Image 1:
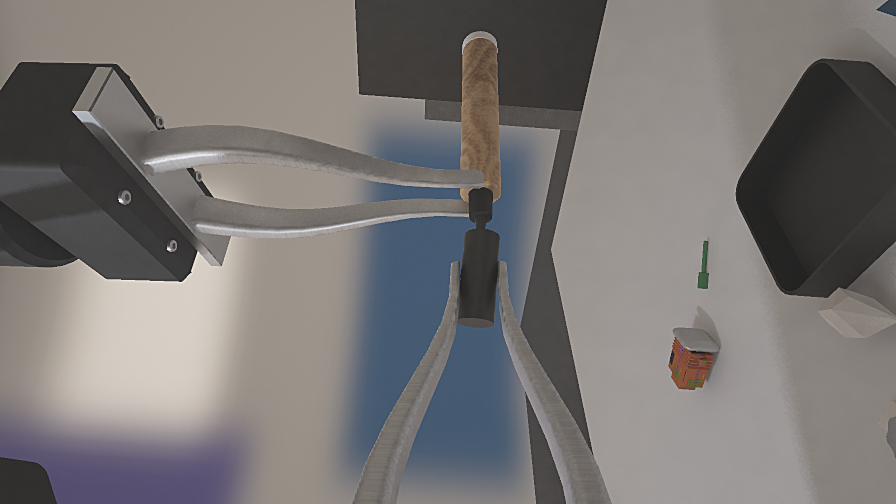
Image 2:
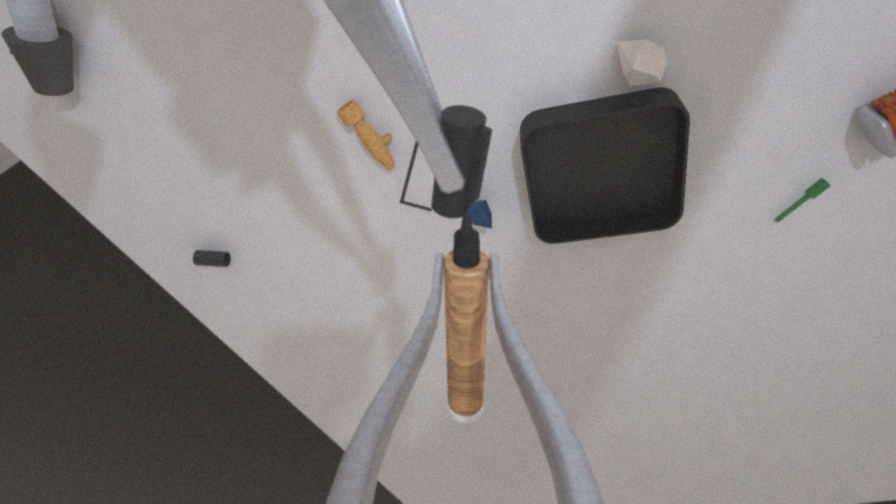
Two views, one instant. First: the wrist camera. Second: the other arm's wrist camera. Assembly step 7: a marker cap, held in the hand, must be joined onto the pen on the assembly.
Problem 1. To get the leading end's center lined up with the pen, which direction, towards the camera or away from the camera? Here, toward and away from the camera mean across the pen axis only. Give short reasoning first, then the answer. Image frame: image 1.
Image 1: leading end at [482, 235], pen at [480, 233]
Image 2: leading end at [450, 206], pen at [466, 217]
Let g be the gap along the axis, d the offset away from image 1's camera, and s the offset to the right in image 1
s ≈ 0.5 mm
In image 1 it looks 0.6 mm out along the axis: 0.85 g + 0.53 d = 0.6
In image 2 it looks -5.3 mm across the axis (right is positive): 1.0 d - 0.05 s = -5.3
Solving: g = 4.0 mm, d = -5.3 mm
Final answer: away
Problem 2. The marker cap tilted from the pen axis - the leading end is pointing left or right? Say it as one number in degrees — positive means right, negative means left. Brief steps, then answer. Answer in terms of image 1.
Leading end at [482, 235]
30 mm back along its center line: [475, 316]
If it were straight, that would be at [482, 312]
The difference has a component of 7.0 px left
At about 2.99 px/mm, that's 7.0 / 2.99 = 2.3 mm
Its rear end leans asin(2.3 / 30) = 4° that way, so its leading end points right
Final answer: 4
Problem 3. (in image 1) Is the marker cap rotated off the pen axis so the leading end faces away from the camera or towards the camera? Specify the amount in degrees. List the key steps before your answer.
Leading end at [482, 235]
30 mm back along its center line: [475, 316]
If it were straight, that would be at [482, 312]
The difference has a component of 4.5 px away from the camera
At about 1.16 px/mm, that's 4.5 / 1.16 = 3.9 mm
Its rear end leans asin(3.9 / 30) = 7° that way, so its leading end points towards the camera
Final answer: 7° towards
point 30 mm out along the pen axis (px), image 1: [481, 307]
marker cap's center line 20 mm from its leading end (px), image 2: [458, 153]
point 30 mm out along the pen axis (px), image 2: [467, 132]
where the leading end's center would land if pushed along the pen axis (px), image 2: [450, 216]
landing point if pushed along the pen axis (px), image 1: [482, 226]
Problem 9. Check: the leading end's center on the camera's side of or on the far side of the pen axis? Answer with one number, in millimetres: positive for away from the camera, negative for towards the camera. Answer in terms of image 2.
0.3
